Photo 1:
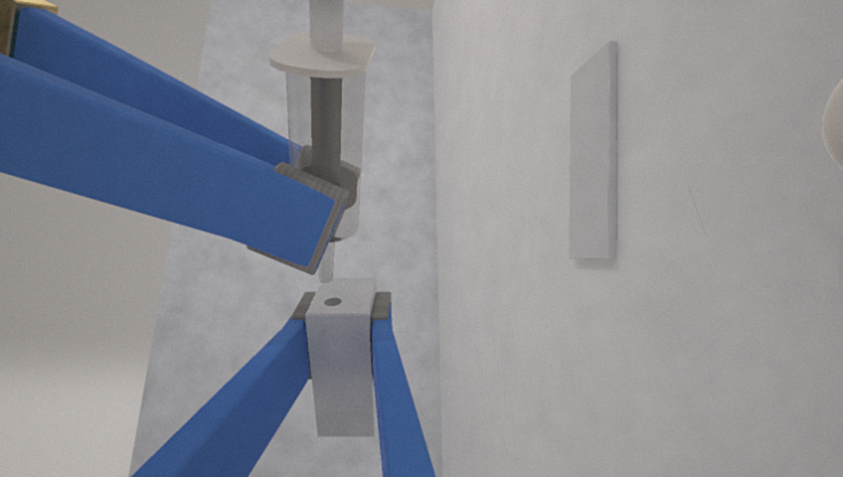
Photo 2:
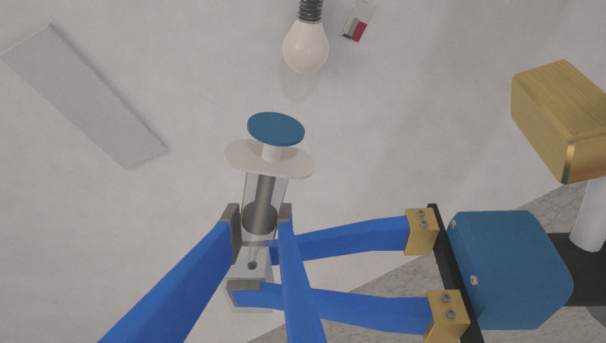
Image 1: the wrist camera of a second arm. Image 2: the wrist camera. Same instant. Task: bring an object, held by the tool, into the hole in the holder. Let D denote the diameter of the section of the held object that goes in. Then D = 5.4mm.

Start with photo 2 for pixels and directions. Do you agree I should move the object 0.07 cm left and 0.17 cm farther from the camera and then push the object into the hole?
No. Swing the object's back end 14.5° left and 2.1° closer to the camera, pivoting on its tip. Then make that move, and push it straight in.
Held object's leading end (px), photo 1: [326, 278]
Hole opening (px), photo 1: [332, 301]
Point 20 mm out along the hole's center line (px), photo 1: [328, 244]
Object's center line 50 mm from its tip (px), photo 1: [326, 127]
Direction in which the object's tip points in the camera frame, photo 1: [-0.12, 0.82, 0.56]
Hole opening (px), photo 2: [252, 265]
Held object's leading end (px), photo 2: [252, 259]
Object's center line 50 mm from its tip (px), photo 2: [264, 191]
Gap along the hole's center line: 0.89 cm
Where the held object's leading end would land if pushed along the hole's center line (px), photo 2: [254, 267]
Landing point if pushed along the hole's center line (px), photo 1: [328, 303]
